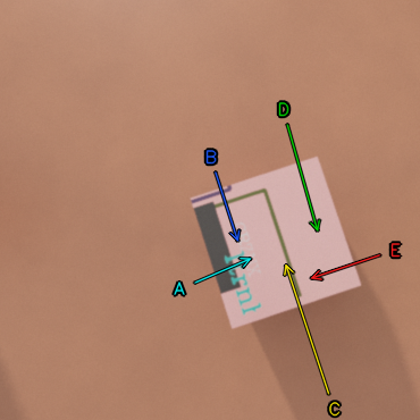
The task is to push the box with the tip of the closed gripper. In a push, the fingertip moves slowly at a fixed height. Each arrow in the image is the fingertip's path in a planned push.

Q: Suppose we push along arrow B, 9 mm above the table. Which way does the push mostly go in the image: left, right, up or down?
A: down

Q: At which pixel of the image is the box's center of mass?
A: [279, 245]

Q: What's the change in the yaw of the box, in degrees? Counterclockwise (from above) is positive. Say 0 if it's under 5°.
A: 28
